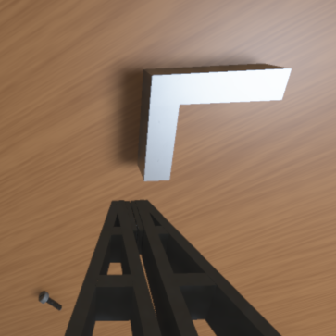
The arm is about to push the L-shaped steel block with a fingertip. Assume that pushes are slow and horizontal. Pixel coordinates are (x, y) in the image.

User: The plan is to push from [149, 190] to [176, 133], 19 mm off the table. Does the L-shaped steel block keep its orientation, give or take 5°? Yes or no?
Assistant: Yes

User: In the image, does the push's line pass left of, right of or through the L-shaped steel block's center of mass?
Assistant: Through it

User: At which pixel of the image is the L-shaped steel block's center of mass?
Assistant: [185, 107]

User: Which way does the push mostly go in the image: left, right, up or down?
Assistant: up
